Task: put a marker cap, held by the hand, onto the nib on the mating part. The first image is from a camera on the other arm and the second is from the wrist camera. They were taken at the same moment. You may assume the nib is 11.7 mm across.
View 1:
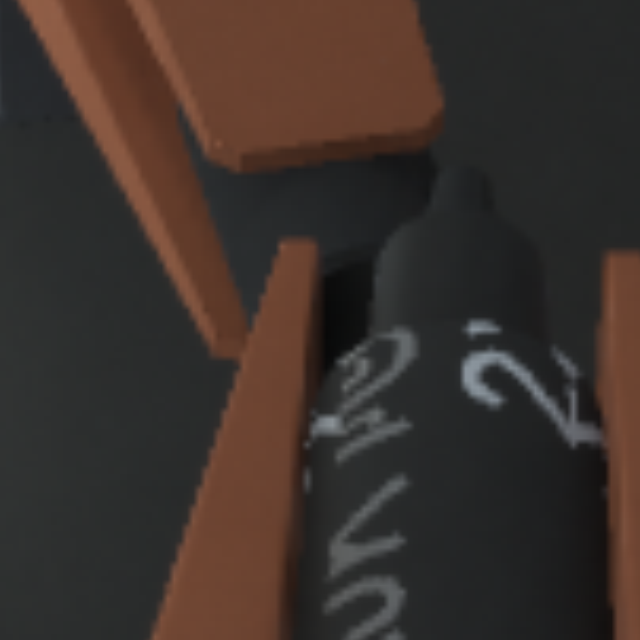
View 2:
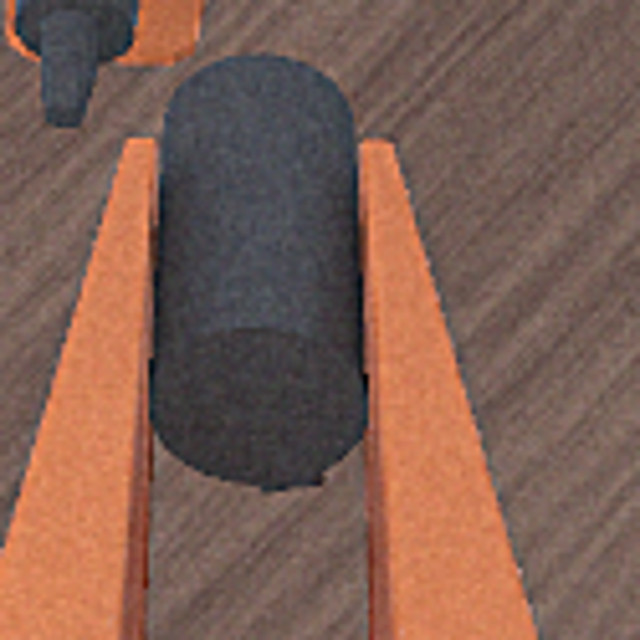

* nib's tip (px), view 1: (462, 186)
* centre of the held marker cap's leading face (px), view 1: (368, 335)
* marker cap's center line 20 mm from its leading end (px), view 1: (301, 170)
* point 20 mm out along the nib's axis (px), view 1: (466, 7)
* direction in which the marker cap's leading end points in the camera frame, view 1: [0.21, 0.47, -0.86]
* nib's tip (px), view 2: (63, 117)
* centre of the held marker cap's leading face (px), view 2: (258, 127)
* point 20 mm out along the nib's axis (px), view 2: (36, 330)
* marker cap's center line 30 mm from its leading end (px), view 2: (257, 404)
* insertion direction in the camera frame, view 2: [0.11, -0.76, 0.64]
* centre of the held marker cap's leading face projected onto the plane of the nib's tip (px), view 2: (261, 85)
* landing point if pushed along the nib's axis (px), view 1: (366, 376)
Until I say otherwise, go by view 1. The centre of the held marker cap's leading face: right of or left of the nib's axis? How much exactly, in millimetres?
left, 5.8 mm
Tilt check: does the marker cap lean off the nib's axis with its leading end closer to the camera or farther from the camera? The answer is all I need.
closer
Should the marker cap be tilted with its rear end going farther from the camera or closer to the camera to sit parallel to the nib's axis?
closer
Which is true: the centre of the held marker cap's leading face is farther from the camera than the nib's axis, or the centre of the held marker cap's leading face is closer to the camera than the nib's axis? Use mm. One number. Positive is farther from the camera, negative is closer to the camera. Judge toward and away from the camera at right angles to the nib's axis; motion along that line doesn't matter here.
16.6
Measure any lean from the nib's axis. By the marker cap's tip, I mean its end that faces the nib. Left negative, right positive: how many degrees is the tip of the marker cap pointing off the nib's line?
17°
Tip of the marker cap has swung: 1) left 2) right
2
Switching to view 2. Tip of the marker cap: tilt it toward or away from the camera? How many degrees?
Toward, 17°
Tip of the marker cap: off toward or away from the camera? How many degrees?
Away, 17°
